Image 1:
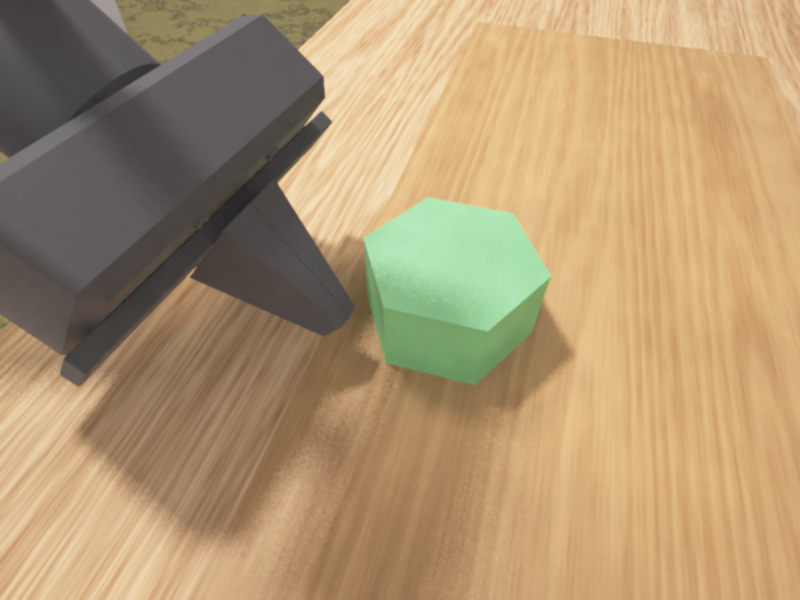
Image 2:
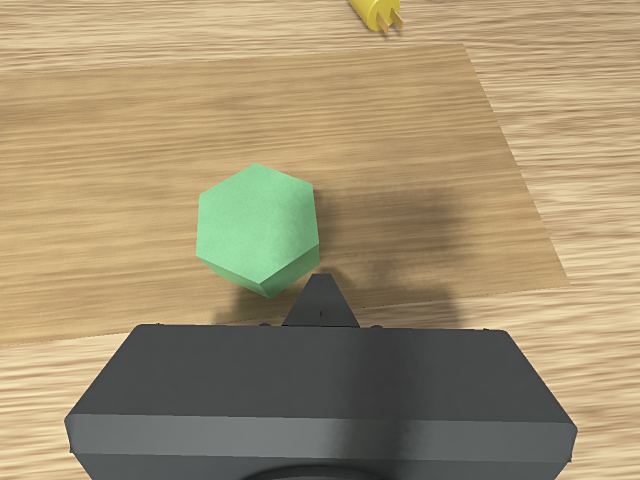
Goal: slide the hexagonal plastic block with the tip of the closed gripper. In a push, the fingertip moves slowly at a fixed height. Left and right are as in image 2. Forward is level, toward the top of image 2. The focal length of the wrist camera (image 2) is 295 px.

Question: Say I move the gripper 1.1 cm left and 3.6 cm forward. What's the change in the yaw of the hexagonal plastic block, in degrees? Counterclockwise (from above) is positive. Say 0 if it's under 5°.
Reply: 33

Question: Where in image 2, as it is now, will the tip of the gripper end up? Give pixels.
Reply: [300, 219]

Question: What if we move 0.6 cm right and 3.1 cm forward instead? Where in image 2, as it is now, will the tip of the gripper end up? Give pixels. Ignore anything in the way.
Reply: [331, 227]

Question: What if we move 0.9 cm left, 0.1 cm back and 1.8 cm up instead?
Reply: [301, 277]

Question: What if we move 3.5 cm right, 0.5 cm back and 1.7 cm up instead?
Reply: [400, 285]

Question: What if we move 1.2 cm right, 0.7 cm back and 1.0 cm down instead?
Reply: [344, 303]
